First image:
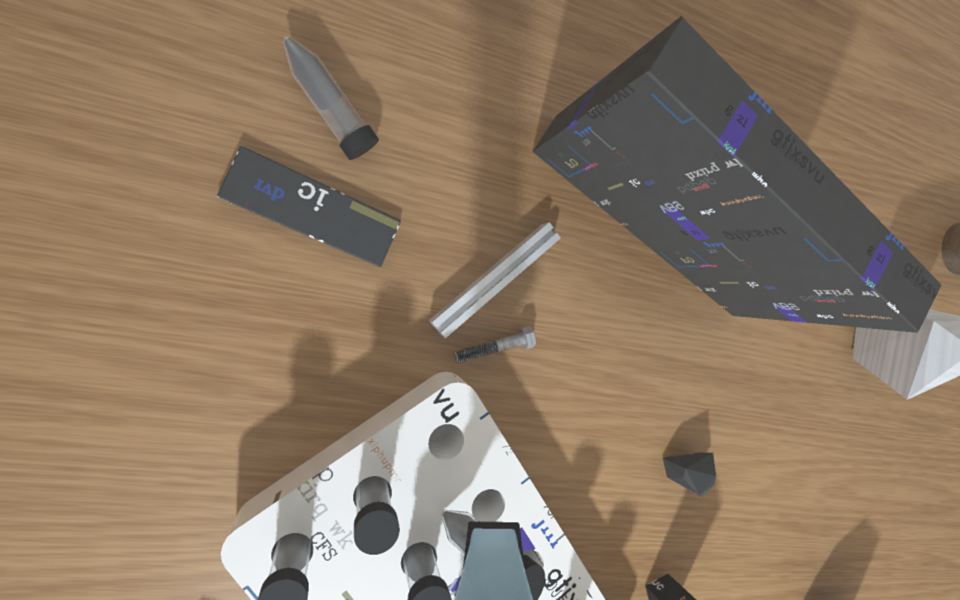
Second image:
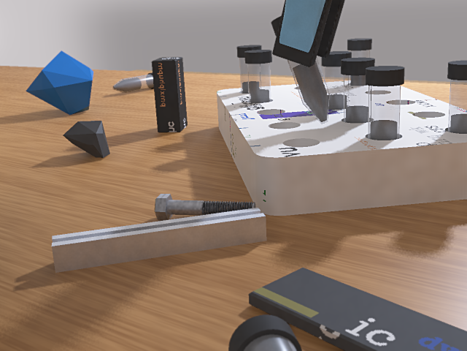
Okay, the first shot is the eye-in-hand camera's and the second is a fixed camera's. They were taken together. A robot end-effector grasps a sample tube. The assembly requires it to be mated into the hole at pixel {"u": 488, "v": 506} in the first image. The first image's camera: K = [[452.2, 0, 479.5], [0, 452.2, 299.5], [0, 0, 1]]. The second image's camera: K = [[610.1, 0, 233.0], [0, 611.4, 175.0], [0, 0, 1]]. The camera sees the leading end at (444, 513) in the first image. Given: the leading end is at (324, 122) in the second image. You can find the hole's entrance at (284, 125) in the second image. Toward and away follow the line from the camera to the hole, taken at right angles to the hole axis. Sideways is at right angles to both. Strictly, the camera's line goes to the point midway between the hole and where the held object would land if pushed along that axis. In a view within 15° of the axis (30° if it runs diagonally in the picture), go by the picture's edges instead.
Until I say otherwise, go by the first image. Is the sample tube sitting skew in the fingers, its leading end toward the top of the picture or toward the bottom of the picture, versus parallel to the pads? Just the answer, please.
up
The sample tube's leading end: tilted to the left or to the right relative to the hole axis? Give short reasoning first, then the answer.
Leading end at (444, 513)
10 mm back along its center line: (458, 525)
If it were straight, that would be at (449, 525)
The difference has a component of 7.6 px to the right
At about 2.63 px/mm, that's 7.6 / 2.63 = 2.9 mm
Its rear end leans asin(2.9 / 10) = 17° that way, so its leading end points to the left
Final answer: left
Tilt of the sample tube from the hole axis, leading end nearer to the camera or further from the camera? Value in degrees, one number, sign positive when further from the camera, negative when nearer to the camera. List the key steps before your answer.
Leading end at (444, 513)
10 mm back along its center line: (458, 525)
If it were straight, that would be at (449, 525)
The difference has a component of 5.3 px further from the camera
At about 2.32 px/mm, that's 5.3 / 2.32 = 2.3 mm
Its rear end leans asin(2.3 / 10) = 13° that way, so its leading end points nearer to the camera
Final answer: -13
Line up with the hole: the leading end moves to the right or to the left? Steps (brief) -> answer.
Leading end at (444, 513), hole at (488, 506)
Gap along the axis ≈ 2.2 mm
Pushed straight in, it lands at (443, 510)
Its miss has a component of 42.3 px to the left
Scale that way ≈ 2.42 px/mm
Offset = 42.3 / 2.42 = 17.5 mm
Final answer: right
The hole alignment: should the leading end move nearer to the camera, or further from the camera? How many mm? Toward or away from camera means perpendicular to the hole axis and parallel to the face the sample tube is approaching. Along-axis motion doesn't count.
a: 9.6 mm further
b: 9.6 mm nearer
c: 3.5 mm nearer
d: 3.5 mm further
a
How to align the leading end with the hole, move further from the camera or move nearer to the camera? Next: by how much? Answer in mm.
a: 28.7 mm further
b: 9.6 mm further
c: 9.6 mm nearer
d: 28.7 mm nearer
b
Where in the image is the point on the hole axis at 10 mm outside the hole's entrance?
(495, 518)
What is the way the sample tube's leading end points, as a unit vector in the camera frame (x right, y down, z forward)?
[-0.61, -0.11, 0.79]
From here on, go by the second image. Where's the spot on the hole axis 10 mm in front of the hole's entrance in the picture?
(283, 104)
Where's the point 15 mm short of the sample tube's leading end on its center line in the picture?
(313, 91)
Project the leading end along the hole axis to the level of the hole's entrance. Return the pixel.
(324, 127)
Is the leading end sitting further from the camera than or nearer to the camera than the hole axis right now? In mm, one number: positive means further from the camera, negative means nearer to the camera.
-7.3
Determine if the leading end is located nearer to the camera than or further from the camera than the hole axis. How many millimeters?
7.3 mm nearer
